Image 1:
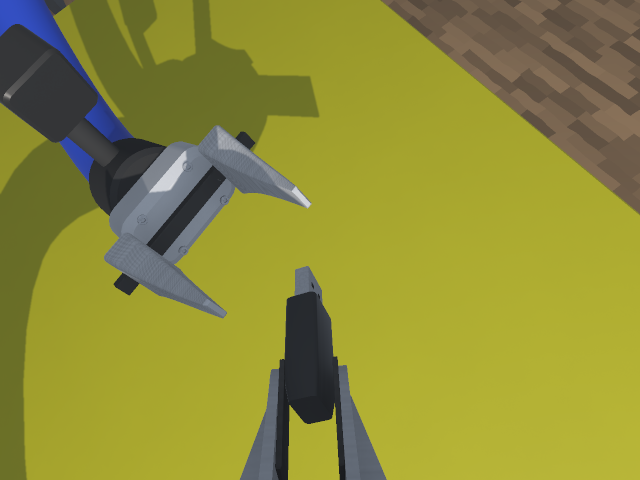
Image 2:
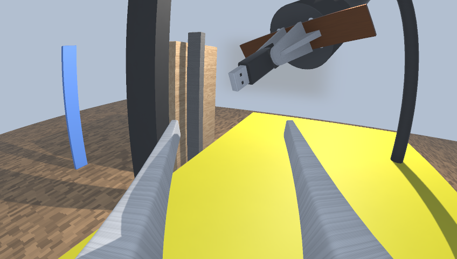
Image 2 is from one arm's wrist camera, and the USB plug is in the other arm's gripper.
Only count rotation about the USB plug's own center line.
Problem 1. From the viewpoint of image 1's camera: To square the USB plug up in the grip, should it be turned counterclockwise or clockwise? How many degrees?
Clockwise, 18°

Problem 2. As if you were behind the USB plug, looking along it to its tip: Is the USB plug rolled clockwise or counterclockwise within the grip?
Counterclockwise

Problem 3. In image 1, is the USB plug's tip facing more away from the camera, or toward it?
Away

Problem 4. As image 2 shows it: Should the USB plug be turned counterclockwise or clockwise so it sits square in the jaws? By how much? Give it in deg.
Counterclockwise, 18°
